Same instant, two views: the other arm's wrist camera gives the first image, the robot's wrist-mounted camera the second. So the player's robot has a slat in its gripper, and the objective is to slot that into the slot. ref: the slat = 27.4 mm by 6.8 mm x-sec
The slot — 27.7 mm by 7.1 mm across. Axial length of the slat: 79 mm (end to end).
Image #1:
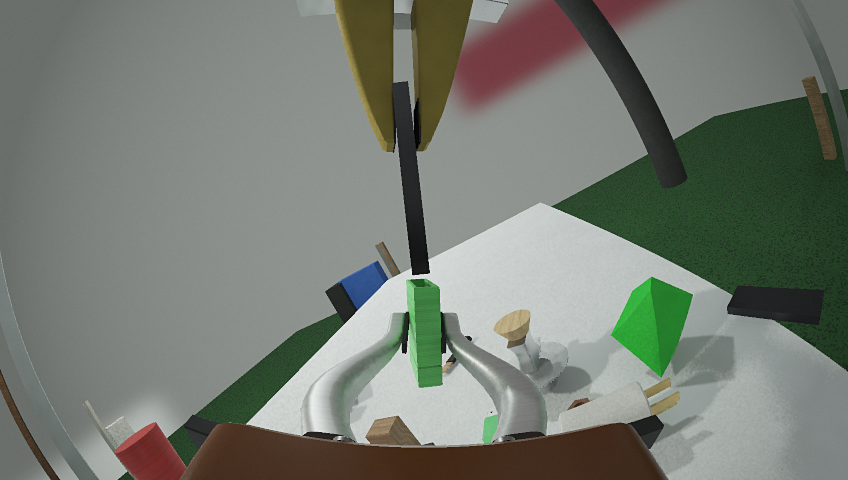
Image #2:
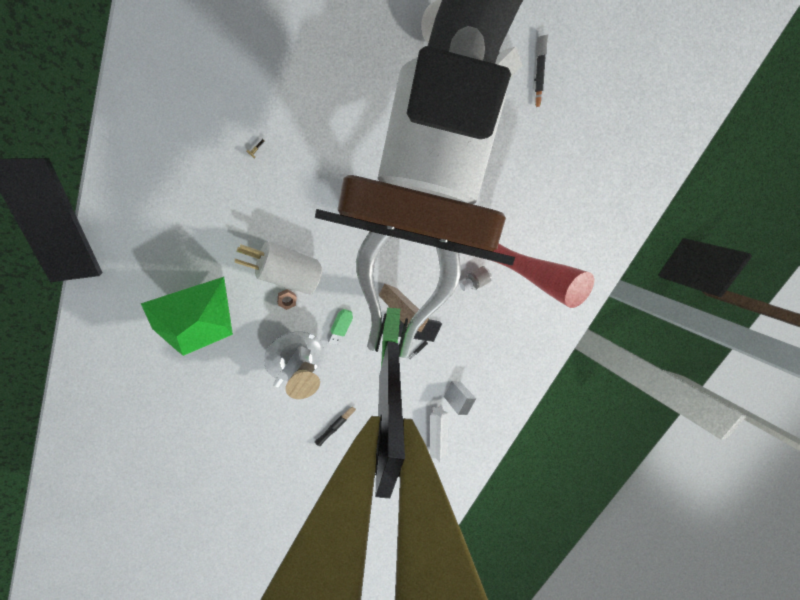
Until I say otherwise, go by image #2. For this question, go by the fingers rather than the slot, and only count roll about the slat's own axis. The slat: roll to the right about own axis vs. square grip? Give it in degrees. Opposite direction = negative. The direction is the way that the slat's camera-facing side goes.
9
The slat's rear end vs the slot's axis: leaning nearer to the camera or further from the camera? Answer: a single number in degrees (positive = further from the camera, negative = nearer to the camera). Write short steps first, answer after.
If it were straight, the slat would be seen about 38° from end-on
It's seen about 38° from end-on
Its rear end leans 38 - 38 = 0°
Answer: 0
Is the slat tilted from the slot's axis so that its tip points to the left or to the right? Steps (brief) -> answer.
Tip at (388, 359)
50 mm back along its center line: (389, 422)
If it were straight, that would be at (381, 421)
The difference has a component of 7.3 px to the right
At about 2.01 px/mm, that's 7.3 / 2.01 = 3.6 mm
Its rear end leans asin(3.6 / 50) = 4° that way, so its tip points to the left
Answer: left
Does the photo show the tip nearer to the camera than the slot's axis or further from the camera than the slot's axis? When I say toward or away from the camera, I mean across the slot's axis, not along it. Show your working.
Image #2: tip at (388, 359), slot at (389, 358)
Image #1: tip at (421, 271), slot at (421, 282)
Let g be the gap along the axis, d the offset away from image #2's camera, and s the offset to the right in image #2
s ≈ -0.2 mm
In image #2 it looks 0.5 mm out along the axis: 0.61 g + 0.79 d = 0.5
In image #1 it looks 4.8 mm out along the axis: 0.99 g + 0.12 d - 0.01 s = 4.8
Solving: g = 5.3 mm, d = -3.4 mm
Answer: nearer
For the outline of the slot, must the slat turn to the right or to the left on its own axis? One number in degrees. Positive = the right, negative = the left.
-9
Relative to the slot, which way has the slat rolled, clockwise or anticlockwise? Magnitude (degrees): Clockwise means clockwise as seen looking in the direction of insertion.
clockwise, 9°
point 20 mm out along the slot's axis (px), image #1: (419, 236)
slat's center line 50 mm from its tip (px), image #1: (408, 155)
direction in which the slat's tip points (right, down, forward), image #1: [0.11, 0.99, -0.01]
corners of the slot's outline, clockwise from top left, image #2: (384, 340), (395, 341), (393, 375), (382, 374)
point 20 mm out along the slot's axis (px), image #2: (386, 379)
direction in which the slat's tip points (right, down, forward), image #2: [-0.04, -0.46, 0.89]
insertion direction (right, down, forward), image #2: [0.04, -0.45, 0.89]
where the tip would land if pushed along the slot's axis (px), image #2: (389, 354)
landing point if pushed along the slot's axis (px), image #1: (422, 283)
